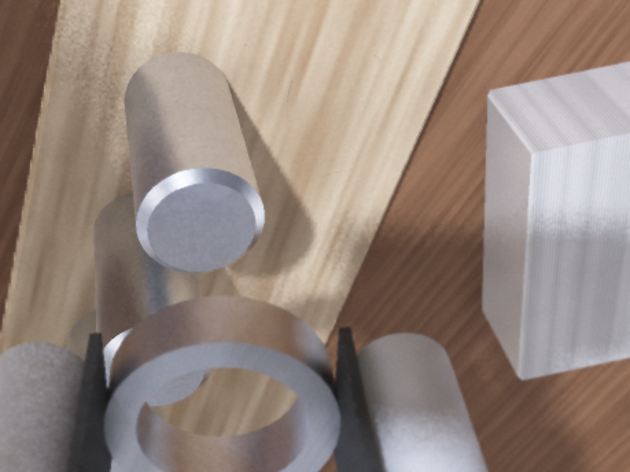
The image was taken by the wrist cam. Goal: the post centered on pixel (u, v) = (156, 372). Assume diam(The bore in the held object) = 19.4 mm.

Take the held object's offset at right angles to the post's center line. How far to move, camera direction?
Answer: 24.1 mm away from the camera.

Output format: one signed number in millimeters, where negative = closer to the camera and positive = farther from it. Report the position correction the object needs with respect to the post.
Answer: 24.1

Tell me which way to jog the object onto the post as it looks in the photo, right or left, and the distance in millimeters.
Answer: Left, 8.6 millimeters

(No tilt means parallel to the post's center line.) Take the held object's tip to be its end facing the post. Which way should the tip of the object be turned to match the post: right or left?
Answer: Left

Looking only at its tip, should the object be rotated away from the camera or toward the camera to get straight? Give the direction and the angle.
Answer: Toward the camera, 2°
